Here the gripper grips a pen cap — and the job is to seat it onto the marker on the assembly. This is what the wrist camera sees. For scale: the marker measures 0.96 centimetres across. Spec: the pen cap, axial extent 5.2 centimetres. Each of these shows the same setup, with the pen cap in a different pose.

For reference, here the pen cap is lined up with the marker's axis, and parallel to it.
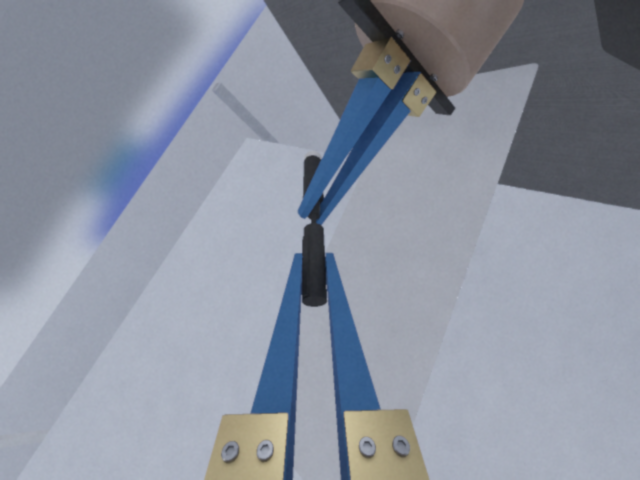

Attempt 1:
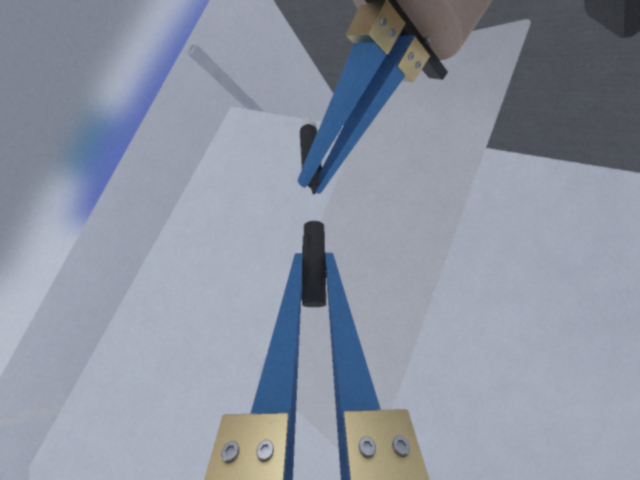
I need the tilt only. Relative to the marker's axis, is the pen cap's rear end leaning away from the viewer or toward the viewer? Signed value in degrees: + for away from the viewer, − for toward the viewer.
4.3
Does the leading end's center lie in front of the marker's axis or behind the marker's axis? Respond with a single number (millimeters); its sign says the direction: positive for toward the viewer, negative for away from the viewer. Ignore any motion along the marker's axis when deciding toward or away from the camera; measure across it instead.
0.2
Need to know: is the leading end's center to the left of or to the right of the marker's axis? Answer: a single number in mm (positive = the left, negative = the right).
1.9
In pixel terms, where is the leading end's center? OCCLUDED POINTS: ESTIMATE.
(314, 225)
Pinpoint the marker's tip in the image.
(314, 193)
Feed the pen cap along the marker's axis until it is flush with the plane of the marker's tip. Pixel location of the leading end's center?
(311, 193)
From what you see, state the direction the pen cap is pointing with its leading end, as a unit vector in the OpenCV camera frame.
[-0.01, -0.89, 0.46]
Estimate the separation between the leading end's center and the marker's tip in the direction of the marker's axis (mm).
28.5

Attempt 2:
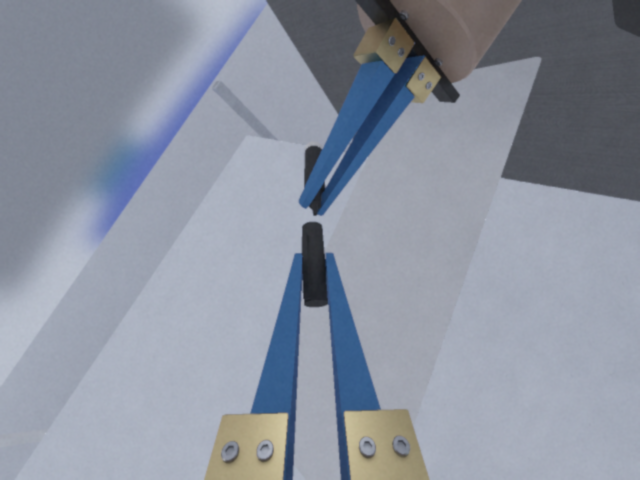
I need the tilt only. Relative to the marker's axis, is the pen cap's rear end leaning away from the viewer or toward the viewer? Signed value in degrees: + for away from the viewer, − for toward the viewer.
6.5
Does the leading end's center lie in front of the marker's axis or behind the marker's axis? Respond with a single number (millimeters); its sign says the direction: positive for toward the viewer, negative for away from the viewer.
-4.3
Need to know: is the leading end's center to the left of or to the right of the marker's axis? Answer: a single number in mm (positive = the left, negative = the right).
2.1
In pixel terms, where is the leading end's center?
(312, 227)
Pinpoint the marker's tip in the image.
(315, 214)
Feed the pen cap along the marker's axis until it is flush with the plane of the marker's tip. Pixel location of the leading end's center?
(312, 219)
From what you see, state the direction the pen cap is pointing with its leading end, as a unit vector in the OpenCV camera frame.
[-0.06, -0.85, 0.52]
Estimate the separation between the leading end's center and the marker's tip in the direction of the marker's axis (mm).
7.2

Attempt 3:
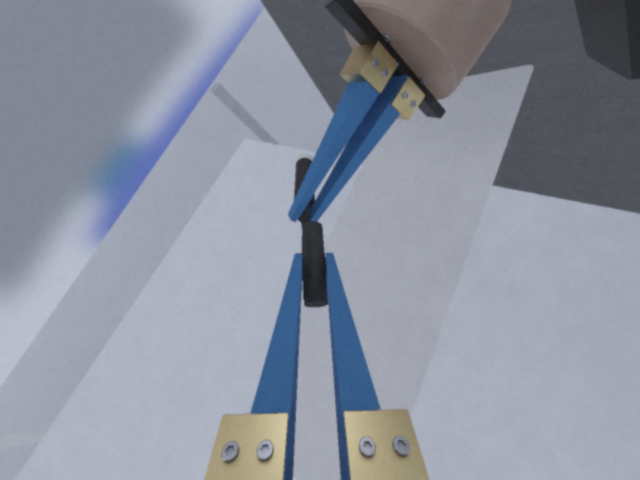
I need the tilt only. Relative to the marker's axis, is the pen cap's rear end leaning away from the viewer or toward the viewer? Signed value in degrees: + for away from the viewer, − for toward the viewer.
8.1
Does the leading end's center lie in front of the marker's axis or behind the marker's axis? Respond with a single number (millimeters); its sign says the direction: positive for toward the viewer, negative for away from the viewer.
4.7
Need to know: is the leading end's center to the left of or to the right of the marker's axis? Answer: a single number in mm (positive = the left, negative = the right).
-5.6
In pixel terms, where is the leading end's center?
(312, 226)
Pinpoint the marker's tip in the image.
(303, 228)
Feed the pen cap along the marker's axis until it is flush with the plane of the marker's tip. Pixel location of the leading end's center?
(312, 223)
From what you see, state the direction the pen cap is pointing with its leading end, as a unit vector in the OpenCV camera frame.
[-0.06, -0.87, 0.50]
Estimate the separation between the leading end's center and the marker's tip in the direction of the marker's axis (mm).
2.6

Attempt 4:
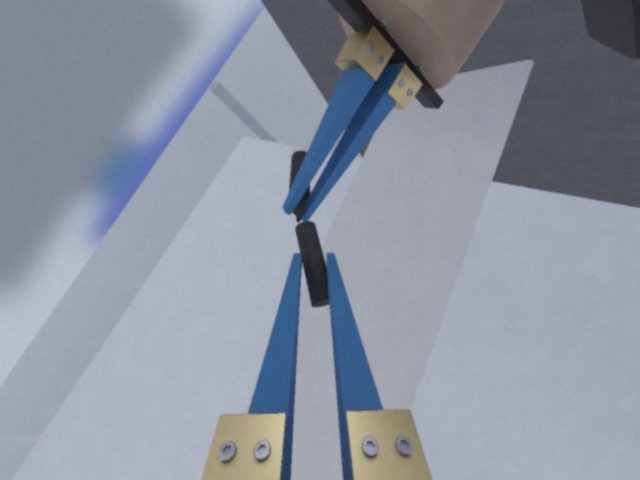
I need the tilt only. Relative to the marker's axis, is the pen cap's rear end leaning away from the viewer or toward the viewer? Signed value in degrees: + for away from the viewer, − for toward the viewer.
9.3
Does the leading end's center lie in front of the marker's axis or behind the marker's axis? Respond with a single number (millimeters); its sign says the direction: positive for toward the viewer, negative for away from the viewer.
-0.3
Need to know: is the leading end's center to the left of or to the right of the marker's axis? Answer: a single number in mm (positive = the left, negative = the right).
-4.6
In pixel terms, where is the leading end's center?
(305, 226)
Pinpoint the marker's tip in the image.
(298, 221)
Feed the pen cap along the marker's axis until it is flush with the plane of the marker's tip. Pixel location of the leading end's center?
(305, 221)
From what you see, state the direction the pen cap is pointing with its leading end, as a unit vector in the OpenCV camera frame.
[-0.23, -0.86, 0.45]
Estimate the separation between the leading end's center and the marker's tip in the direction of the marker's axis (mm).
4.5

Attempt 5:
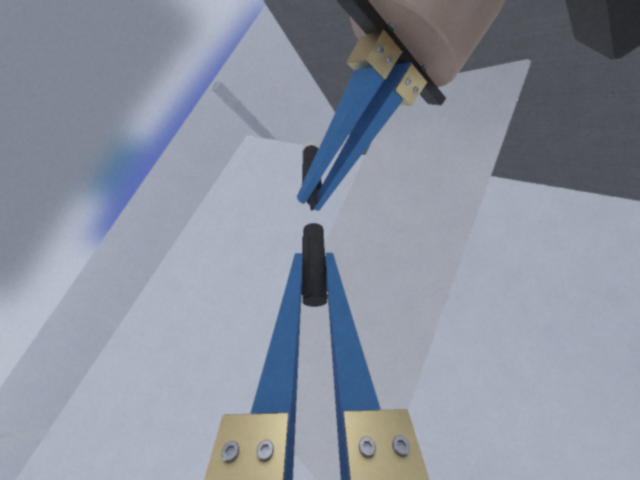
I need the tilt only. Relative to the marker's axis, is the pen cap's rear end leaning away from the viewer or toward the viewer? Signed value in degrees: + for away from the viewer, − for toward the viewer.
0.0
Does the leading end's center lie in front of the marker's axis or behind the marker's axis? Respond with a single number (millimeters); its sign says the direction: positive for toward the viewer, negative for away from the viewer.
0.1
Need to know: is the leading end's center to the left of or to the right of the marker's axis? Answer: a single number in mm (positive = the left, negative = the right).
-0.7
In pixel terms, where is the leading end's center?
(313, 229)
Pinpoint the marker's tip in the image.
(312, 209)
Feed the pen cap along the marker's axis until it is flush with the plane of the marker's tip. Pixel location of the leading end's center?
(313, 209)
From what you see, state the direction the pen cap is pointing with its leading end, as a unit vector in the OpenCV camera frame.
[-0.03, -0.79, 0.61]
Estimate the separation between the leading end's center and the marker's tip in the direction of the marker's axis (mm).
19.1

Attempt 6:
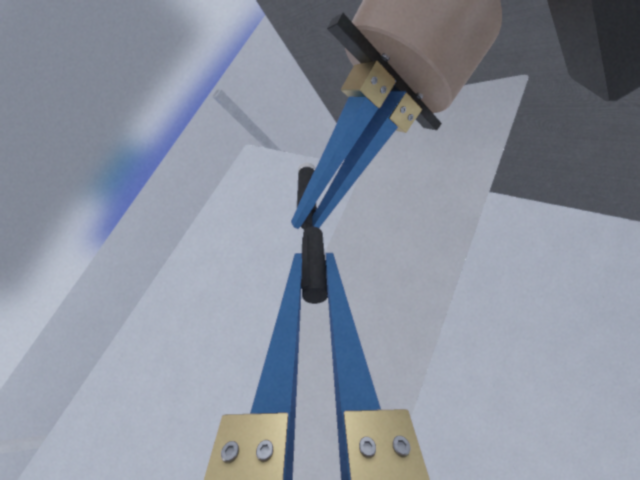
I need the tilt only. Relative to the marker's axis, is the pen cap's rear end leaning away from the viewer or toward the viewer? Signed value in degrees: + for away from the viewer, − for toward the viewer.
-10.7
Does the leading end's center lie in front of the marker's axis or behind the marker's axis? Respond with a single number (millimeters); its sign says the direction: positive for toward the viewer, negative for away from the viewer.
5.2
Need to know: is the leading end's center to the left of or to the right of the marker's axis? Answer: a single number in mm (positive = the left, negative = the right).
-4.6
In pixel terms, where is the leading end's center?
(312, 234)
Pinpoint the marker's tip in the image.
(306, 235)
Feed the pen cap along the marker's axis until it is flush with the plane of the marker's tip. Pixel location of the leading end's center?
(312, 230)
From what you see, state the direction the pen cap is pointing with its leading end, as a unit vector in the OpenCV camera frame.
[-0.05, -0.65, 0.76]
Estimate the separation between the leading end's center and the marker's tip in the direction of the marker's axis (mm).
3.6

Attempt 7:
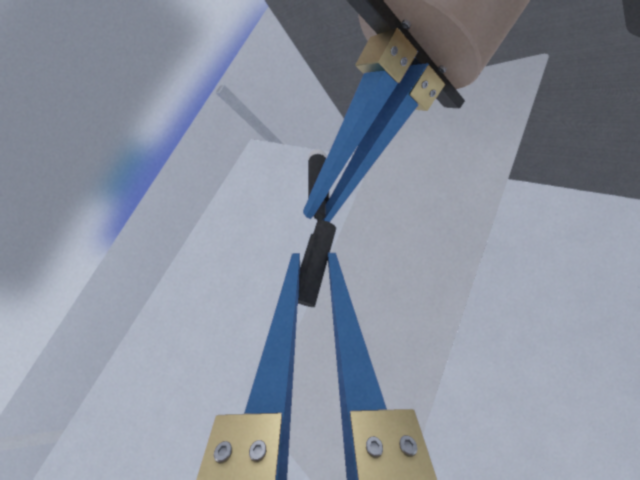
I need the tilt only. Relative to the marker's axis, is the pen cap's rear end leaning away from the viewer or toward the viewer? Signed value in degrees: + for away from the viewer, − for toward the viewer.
12.8
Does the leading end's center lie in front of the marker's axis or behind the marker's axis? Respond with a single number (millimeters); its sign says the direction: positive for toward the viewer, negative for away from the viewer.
1.8
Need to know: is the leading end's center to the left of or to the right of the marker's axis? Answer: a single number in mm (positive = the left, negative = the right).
-4.3
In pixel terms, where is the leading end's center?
(326, 225)
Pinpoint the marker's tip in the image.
(319, 225)
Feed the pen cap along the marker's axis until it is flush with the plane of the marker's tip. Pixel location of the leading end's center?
(326, 223)
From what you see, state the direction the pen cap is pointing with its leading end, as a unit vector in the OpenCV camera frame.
[0.26, -0.88, 0.40]
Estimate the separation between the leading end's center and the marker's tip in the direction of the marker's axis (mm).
2.5
